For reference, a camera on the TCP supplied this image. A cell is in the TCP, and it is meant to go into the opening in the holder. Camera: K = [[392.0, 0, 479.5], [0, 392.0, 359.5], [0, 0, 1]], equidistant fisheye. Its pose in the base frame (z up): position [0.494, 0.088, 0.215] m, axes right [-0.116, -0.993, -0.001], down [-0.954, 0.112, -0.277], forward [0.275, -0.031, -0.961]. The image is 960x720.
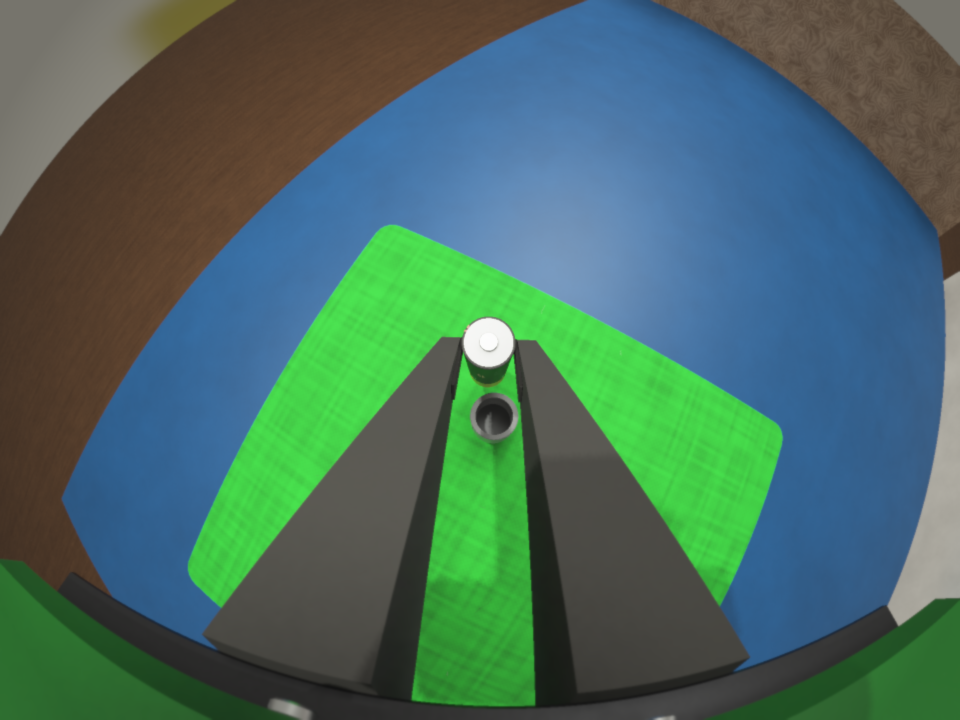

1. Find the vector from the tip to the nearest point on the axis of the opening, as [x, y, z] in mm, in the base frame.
[-23.3, -0.5, 0.0]
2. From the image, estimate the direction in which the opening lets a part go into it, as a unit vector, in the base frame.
[0.00, 0.00, -1.00]
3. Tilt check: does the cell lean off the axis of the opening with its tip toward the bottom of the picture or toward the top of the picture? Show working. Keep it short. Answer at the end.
Tip at [487, 369]
50 mm back along its center line: [488, 350]
If it were straight, that would be at [490, 335]
The difference has a component of 14.9 px toward the bottom of the picture
At about 2.53 px/mm, that's 14.9 / 2.53 = 5.9 mm
Its back end leans asin(5.9 / 50) = 7° that way, so its tip points toward the top of the picture
So: up
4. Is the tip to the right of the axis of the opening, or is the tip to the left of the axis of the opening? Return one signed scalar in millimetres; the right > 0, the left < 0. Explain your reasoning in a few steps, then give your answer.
Tip at [487, 369], opening at [494, 416]
Gap along the axis ≈ 2.5 mm
Pushed straight in, it lands at [487, 370]
Its miss has a component of 6.4 px to the left
Scale that way ≈ 2.01 px/mm
Offset = 6.4 / 2.01 = 3.2 mm
So: -3.2
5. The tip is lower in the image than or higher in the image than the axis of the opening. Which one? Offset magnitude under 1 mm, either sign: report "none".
higher
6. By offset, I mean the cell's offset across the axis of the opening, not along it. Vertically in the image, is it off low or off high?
High
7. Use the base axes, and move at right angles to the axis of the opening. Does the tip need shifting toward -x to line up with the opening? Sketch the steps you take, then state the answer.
Move to the right ≈ 3.2 mm, along [-0.12, -0.99, 0.00]
Move toward the bottom of the picture ≈ 23.1 mm, along [-0.99, 0.12, 0.00]
x: 3.2 × -0.12 + 23.1 × -0.99 = -23.3 mm
So: yes
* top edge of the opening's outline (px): [494, 397]
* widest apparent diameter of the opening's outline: 38 px
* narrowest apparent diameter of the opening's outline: 37 px
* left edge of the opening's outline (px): [475, 416]
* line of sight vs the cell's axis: 8°
